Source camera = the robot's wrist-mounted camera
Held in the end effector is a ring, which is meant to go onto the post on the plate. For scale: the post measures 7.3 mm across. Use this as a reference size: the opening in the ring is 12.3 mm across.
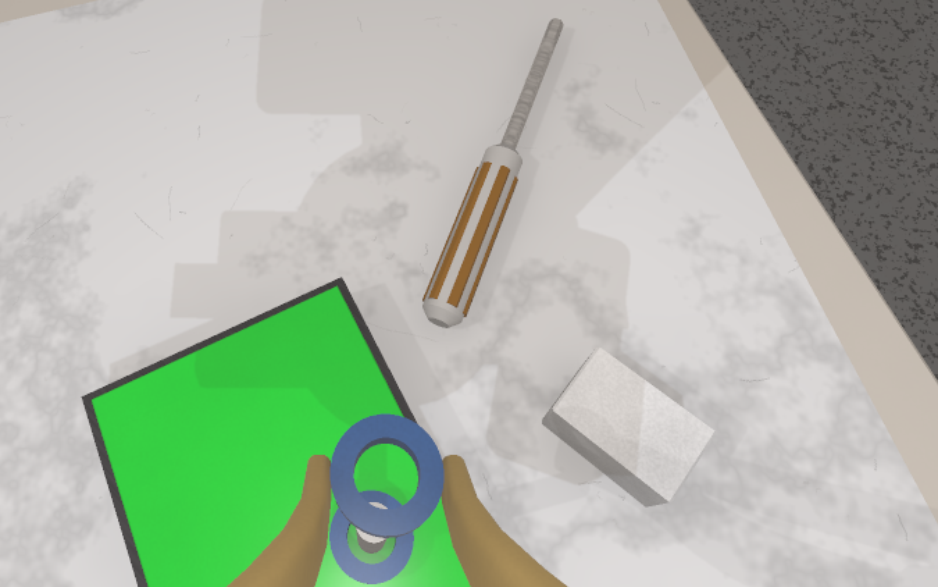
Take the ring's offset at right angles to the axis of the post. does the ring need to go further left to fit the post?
yes
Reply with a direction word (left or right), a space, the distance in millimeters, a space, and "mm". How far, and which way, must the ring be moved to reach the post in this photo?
left 2.3 mm
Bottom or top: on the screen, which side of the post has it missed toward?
top
